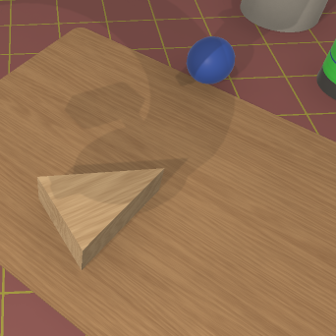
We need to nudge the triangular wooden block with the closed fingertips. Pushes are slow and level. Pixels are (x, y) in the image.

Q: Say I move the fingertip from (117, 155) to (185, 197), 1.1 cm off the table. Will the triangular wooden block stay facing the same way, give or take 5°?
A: No.
